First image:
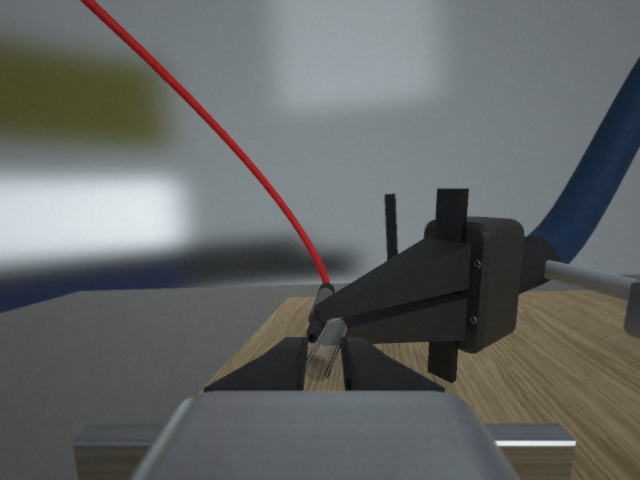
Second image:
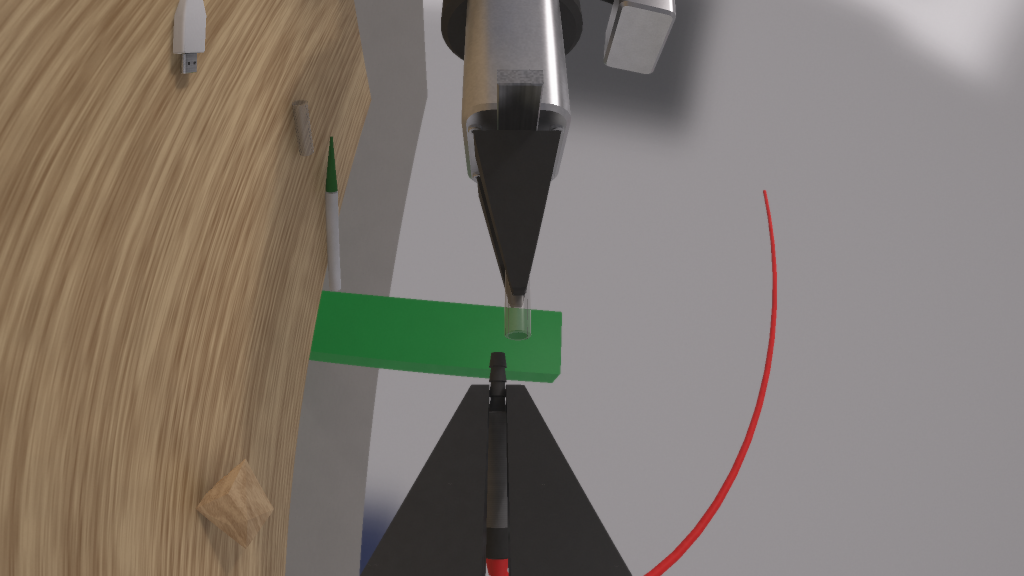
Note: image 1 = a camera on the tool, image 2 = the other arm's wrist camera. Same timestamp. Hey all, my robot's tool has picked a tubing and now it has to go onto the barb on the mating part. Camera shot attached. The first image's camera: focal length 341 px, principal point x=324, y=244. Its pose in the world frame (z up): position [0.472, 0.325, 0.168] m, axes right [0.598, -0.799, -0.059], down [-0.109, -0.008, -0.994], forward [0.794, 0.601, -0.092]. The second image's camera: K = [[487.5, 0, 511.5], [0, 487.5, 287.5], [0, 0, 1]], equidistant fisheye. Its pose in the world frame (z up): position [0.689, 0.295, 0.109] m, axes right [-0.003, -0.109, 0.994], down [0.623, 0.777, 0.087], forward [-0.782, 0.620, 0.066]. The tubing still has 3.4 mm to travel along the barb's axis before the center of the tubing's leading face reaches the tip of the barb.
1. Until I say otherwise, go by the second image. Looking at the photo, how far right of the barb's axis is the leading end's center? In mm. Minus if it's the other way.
6.5

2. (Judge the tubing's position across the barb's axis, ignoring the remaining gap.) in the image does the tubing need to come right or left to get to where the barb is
left

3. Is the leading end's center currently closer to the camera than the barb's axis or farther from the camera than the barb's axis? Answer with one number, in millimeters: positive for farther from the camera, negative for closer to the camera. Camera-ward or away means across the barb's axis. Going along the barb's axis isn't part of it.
-10.1

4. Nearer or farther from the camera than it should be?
nearer

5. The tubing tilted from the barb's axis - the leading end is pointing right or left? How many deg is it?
0°

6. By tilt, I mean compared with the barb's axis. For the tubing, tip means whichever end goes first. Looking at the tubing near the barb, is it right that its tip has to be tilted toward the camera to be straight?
No

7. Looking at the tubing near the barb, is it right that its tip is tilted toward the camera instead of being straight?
Yes
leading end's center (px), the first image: x=336, y=327
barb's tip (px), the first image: x=311, y=338
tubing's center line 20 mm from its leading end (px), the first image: x=325, y=350
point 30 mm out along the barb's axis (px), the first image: x=299, y=377
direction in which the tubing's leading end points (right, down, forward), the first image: [0.22, -0.15, 0.96]
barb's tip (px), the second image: x=498, y=353
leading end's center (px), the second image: x=517, y=335
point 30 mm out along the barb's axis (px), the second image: x=498, y=270
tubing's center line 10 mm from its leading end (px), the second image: x=517, y=307
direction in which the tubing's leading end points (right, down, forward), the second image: [0.00, 0.89, -0.46]
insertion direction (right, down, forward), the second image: [0.00, 0.94, -0.35]
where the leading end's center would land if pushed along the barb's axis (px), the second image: x=518, y=346
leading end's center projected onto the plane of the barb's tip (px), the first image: x=336, y=324

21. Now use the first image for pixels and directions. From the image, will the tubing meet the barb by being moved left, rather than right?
Yes
